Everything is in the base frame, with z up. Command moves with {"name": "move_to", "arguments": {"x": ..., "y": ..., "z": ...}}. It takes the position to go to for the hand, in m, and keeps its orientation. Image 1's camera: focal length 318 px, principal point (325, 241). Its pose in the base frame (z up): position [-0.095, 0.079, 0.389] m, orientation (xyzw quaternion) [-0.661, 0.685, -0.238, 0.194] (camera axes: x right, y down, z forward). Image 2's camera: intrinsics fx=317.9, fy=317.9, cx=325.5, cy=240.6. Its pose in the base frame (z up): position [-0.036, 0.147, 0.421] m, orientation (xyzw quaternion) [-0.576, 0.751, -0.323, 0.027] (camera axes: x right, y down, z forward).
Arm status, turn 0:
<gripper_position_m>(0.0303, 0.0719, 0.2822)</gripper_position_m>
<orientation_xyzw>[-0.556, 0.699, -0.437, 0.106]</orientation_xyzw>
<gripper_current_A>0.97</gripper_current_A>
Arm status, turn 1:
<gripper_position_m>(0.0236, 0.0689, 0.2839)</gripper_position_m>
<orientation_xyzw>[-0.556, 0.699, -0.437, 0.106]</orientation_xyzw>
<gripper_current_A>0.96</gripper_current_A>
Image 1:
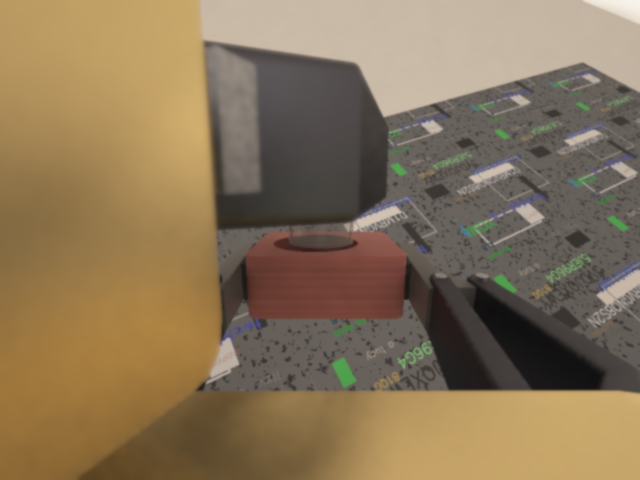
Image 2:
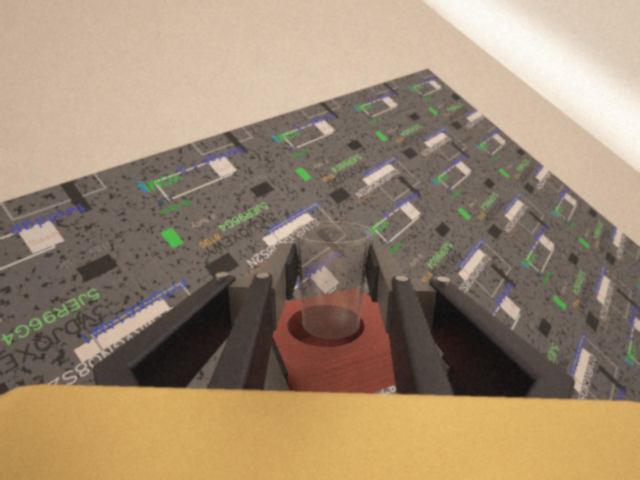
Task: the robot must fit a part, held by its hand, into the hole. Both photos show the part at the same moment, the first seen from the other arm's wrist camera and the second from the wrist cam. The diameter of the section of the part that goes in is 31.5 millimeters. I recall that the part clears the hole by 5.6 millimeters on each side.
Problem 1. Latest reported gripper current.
0.96 A
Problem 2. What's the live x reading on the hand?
0.0236
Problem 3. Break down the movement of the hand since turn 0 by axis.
(-0.0067, -0.0030, 0.0017)
